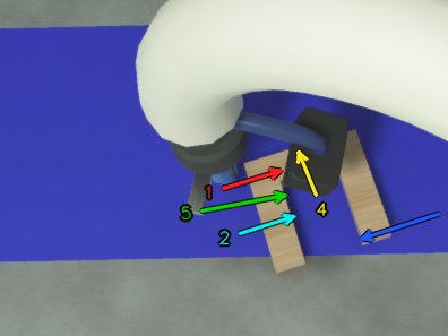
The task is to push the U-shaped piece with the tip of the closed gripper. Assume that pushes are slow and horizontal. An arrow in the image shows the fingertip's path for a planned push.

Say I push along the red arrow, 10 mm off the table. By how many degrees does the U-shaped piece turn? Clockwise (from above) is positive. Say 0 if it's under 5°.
17
